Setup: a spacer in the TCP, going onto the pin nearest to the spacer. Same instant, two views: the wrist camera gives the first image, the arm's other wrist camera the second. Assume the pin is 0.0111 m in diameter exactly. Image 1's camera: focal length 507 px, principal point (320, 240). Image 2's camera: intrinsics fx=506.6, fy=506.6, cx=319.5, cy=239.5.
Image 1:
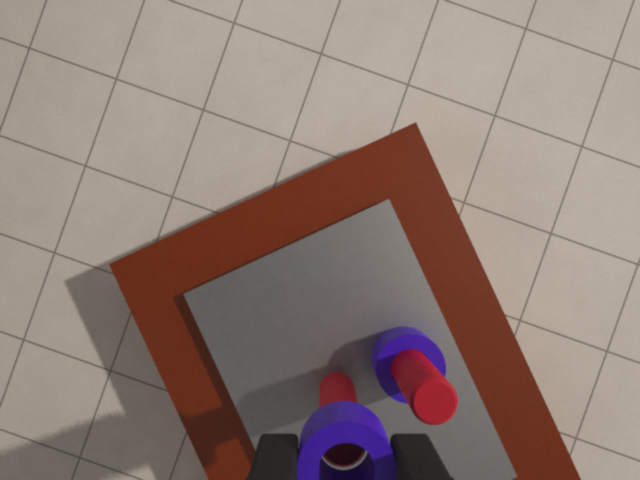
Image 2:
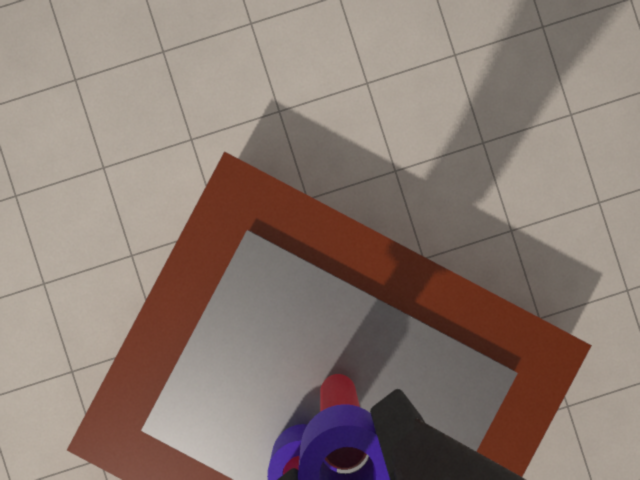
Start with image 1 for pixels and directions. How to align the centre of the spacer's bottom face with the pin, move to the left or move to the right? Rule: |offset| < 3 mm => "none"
none
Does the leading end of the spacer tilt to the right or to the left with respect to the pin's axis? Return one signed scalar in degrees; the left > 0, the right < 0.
0.1
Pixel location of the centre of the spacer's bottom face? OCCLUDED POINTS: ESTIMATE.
(343, 444)
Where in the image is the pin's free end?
(343, 444)
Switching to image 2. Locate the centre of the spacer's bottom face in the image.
(344, 448)
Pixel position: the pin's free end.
(344, 447)
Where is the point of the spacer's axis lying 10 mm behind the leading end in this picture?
(346, 467)
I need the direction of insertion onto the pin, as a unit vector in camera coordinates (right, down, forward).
[0.00, 0.00, 1.00]
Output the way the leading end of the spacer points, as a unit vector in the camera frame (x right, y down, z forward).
[0.00, 0.00, 1.00]
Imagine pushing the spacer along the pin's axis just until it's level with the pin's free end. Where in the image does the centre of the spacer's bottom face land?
(344, 447)
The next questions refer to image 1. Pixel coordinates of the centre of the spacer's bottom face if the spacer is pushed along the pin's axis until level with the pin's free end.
(343, 444)
